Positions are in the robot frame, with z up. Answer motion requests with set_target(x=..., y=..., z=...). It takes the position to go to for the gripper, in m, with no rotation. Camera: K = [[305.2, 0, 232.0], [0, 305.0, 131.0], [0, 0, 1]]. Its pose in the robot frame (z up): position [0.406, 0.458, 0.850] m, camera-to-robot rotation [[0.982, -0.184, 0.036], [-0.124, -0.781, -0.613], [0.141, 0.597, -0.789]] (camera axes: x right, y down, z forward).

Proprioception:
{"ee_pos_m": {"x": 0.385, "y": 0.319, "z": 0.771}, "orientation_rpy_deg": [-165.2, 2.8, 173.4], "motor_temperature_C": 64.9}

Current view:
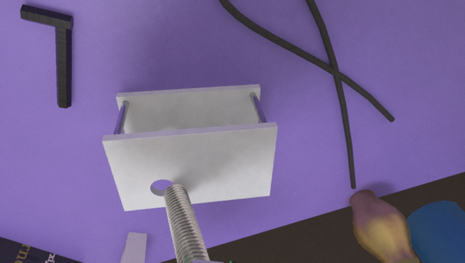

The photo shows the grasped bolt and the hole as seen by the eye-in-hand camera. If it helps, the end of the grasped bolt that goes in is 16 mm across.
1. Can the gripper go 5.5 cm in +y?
set_target(x=0.385, y=0.374, z=0.771)
